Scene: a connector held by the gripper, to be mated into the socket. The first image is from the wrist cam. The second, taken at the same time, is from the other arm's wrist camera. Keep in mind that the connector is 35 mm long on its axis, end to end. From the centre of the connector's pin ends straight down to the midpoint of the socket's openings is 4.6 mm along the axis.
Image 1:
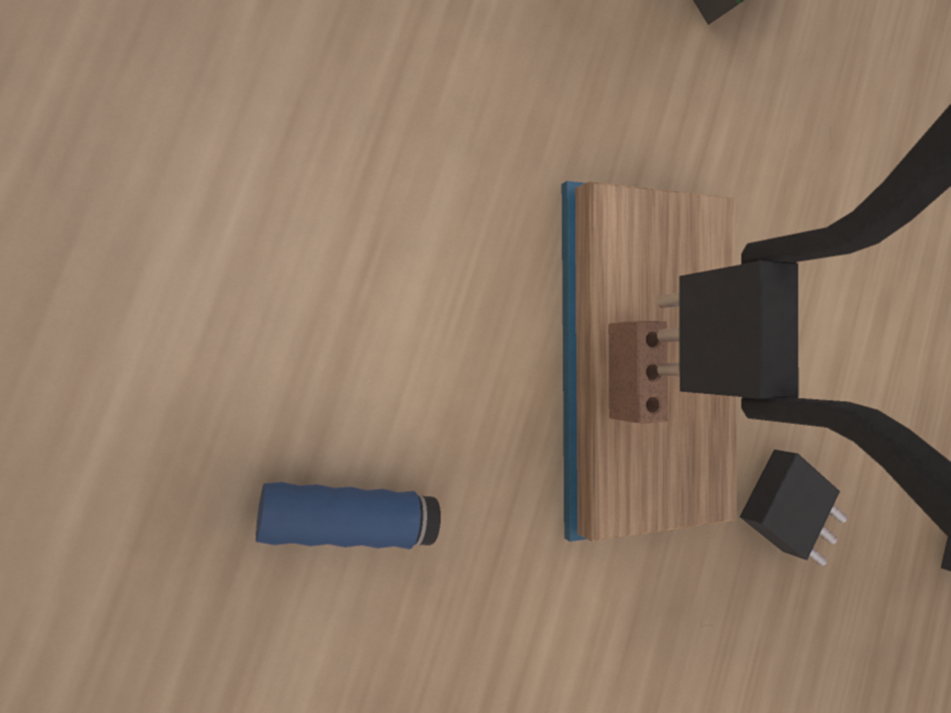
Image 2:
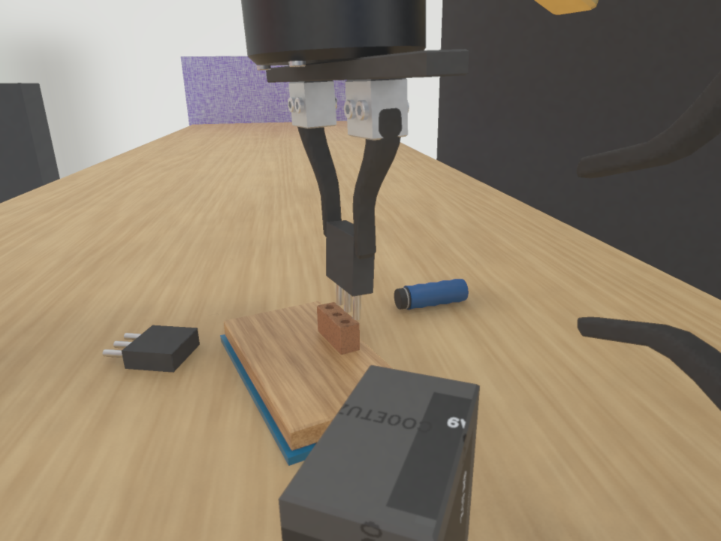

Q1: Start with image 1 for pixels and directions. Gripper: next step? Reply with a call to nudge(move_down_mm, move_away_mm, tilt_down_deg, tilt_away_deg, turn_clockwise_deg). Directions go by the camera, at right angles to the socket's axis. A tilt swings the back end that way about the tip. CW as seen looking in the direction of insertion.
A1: nudge(8.8, 1.0, 0, 3, 0)
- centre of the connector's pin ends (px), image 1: (662, 335)
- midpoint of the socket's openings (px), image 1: (653, 372)
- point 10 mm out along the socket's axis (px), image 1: (681, 373)
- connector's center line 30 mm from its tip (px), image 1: (760, 330)
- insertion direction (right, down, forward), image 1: [-0.38, -0.01, 0.93]
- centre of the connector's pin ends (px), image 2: (347, 311)
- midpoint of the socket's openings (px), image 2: (337, 313)
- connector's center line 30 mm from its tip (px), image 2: (349, 240)
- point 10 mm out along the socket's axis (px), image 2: (336, 291)
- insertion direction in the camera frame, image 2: [0.01, 0.94, 0.34]
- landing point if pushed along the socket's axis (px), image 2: (348, 321)
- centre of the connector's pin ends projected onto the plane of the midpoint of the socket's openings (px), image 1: (650, 336)
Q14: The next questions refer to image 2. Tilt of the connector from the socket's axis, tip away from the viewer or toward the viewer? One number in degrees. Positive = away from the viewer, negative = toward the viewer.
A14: -1
